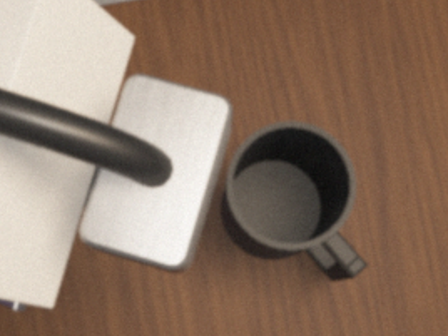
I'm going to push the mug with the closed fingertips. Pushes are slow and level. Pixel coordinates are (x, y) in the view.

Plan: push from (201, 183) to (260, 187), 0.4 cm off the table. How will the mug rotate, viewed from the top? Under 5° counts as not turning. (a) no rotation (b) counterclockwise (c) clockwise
c
